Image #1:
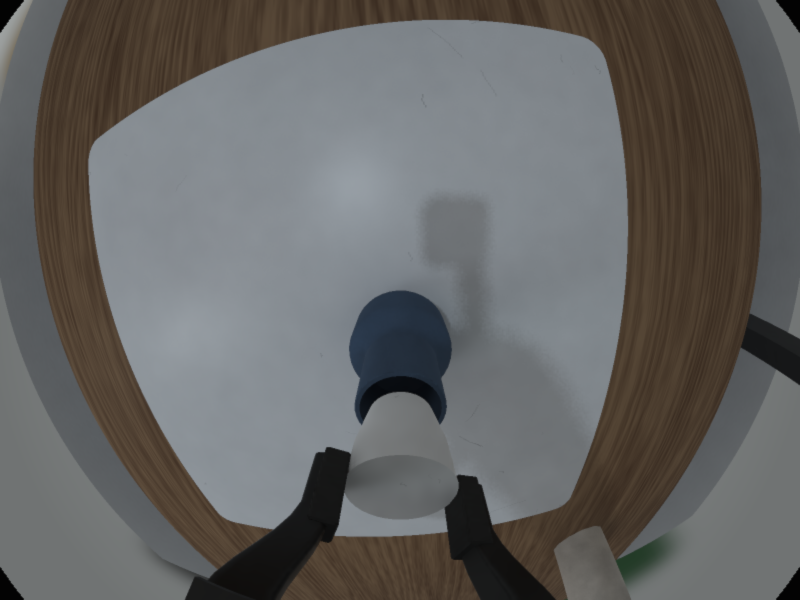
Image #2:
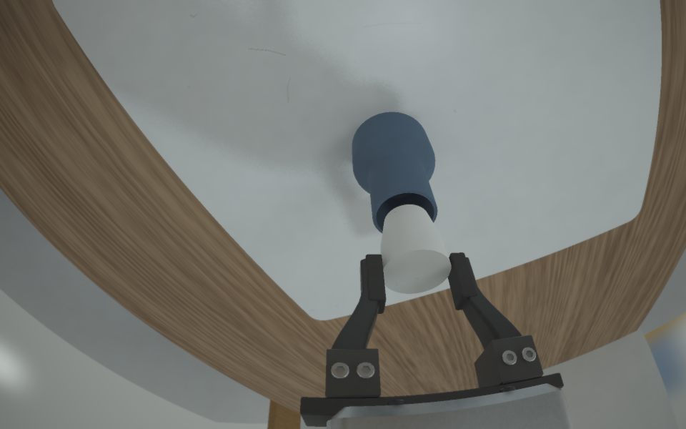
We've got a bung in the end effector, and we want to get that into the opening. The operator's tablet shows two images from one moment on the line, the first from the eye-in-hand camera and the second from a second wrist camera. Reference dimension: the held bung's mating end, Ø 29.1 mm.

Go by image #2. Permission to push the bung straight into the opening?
Yes. It's lined up and straight, so guide it straight in.
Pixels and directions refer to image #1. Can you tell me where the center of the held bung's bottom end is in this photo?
(400, 417)
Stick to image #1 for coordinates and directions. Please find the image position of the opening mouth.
(400, 410)
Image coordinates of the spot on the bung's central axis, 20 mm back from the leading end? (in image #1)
(400, 458)
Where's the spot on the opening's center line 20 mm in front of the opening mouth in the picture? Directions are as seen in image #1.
(400, 449)
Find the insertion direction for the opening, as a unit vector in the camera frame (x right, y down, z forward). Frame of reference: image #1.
[0.00, -0.30, 0.96]
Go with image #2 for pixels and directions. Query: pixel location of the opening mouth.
(405, 216)
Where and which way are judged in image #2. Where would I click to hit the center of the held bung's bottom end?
(406, 221)
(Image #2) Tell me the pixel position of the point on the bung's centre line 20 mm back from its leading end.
(412, 251)
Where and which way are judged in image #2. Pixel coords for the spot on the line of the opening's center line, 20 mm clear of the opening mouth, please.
(411, 244)
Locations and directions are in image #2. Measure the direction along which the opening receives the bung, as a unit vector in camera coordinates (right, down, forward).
[0.00, -0.67, 0.75]
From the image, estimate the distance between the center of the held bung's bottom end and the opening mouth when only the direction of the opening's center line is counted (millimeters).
4.3
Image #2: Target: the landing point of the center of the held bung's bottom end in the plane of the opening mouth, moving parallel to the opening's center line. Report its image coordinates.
(405, 216)
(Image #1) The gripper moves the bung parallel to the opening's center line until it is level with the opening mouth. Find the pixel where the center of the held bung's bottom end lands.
(400, 410)
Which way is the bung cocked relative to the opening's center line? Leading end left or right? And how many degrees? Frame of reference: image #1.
0 degrees
